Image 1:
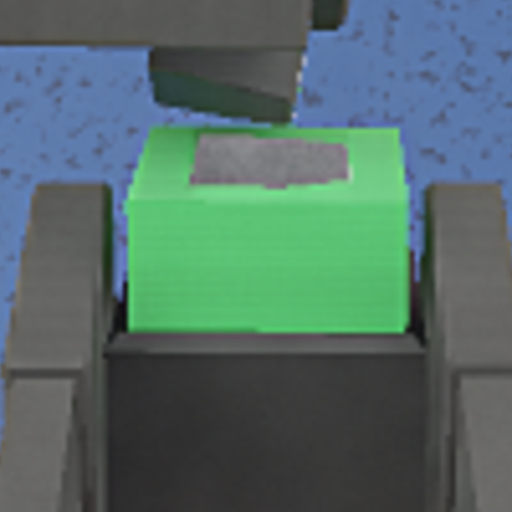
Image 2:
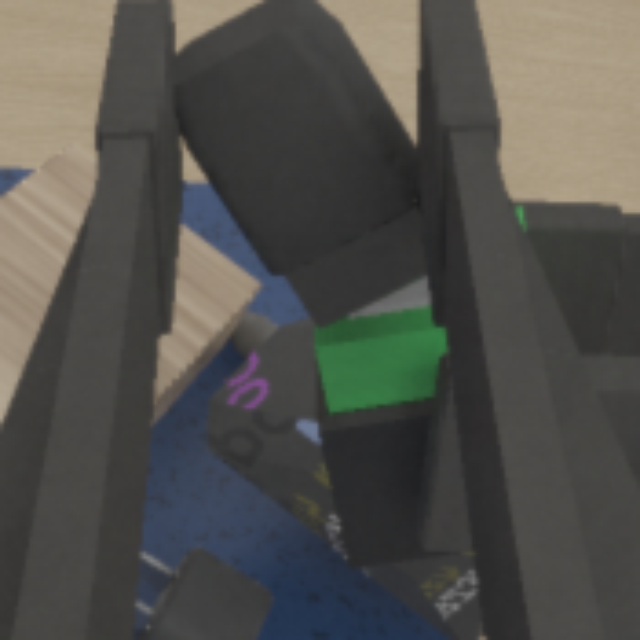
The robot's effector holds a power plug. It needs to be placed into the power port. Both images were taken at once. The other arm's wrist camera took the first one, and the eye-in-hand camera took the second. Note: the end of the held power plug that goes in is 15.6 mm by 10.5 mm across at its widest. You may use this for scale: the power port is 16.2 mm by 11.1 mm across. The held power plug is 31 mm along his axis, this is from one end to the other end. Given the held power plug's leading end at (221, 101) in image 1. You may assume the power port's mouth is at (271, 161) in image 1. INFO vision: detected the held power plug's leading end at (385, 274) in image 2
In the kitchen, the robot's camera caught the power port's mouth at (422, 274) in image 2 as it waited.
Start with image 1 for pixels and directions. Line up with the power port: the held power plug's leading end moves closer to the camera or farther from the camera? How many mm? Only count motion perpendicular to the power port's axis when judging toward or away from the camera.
Closer, 3.7 mm

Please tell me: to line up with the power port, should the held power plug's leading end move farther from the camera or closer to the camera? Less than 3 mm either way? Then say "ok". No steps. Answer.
Closer

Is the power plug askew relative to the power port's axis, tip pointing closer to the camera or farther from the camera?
Closer

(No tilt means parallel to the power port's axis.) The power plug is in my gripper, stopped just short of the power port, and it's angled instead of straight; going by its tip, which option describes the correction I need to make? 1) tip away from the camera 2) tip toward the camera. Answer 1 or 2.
1

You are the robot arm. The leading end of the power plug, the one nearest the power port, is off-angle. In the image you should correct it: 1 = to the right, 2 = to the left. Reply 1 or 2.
1

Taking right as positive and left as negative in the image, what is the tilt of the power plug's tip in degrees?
-11°

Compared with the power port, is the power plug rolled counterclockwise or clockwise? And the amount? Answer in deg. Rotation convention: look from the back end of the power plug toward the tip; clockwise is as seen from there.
0°

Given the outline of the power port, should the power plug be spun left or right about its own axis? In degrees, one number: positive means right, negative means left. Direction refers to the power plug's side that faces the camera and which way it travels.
0

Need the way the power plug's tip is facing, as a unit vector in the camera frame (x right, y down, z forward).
[-0.19, 0.97, -0.13]

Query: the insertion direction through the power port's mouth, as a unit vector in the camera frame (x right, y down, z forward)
[-0.02, 0.97, 0.24]

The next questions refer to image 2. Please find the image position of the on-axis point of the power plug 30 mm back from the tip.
(237, 39)

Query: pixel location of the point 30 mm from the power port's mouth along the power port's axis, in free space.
(379, 35)

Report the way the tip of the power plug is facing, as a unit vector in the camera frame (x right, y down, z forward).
[0.49, 0.82, 0.30]

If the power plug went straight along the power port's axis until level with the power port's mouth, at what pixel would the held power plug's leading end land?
(391, 301)

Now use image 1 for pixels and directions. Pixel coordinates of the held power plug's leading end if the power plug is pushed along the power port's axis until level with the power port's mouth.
(221, 149)

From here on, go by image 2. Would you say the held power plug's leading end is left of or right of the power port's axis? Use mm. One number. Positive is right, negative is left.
-3.8

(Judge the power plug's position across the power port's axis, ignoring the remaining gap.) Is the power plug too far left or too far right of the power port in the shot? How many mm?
Left, 3.8 mm
